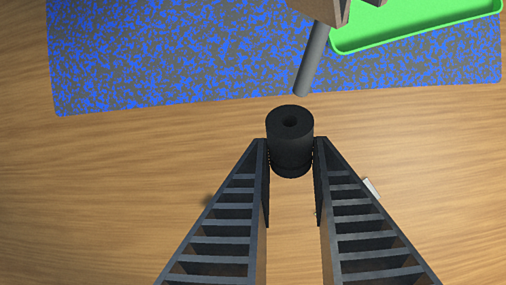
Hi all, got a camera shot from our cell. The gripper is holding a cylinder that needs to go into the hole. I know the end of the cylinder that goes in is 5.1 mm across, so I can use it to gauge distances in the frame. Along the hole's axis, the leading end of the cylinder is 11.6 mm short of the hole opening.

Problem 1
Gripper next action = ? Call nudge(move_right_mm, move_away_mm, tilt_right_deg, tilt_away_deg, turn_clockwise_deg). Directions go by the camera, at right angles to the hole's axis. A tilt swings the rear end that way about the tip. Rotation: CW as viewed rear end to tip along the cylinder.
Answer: nudge(-3.3, -0.6, -16, -9, 0)
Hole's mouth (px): (289, 120)
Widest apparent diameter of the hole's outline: 17 px
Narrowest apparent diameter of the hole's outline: 12 px
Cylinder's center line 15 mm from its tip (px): (313, 50)
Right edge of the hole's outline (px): (297, 120)
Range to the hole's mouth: 10.7 cm
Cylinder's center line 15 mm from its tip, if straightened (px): (299, 53)
